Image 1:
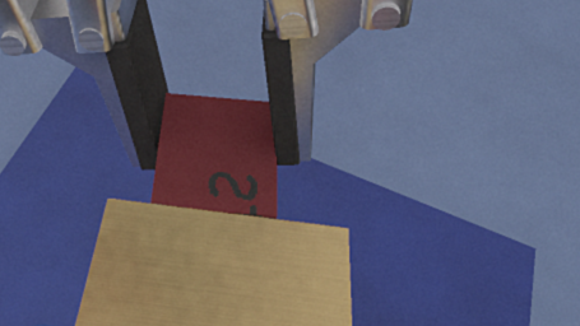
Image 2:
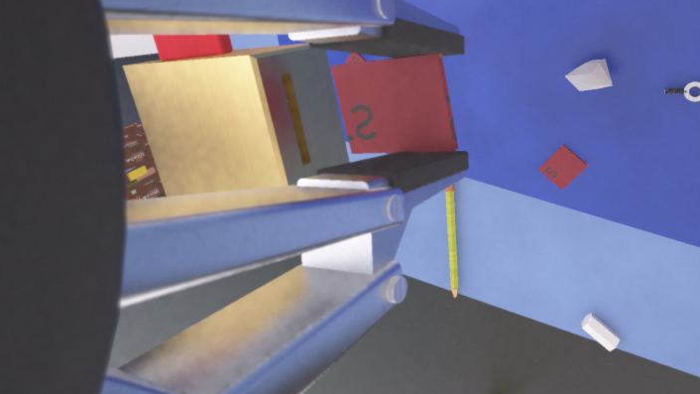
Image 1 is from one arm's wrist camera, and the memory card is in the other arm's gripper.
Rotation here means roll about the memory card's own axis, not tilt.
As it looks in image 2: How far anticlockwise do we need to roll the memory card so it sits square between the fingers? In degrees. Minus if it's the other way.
-12.5

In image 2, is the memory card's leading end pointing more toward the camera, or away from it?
Away

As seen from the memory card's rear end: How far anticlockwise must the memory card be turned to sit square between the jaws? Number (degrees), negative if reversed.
-12.5
